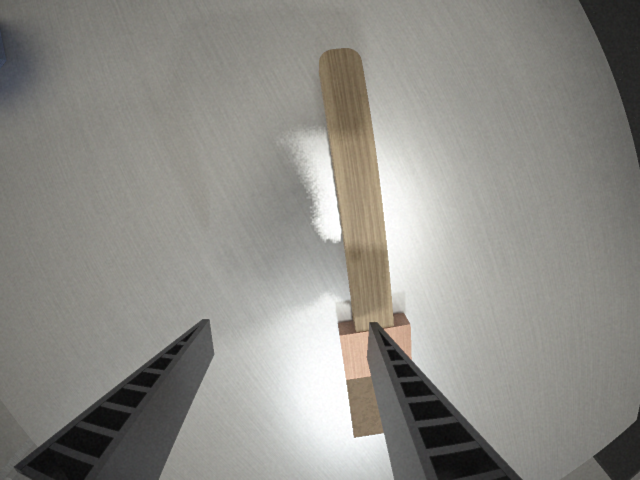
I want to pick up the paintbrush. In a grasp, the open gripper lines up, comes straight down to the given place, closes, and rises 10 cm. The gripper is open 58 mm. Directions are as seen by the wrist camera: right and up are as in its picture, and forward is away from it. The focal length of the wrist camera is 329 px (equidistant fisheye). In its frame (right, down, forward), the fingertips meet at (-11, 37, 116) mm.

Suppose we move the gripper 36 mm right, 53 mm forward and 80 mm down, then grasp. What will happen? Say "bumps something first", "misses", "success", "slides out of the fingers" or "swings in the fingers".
slides out of the fingers
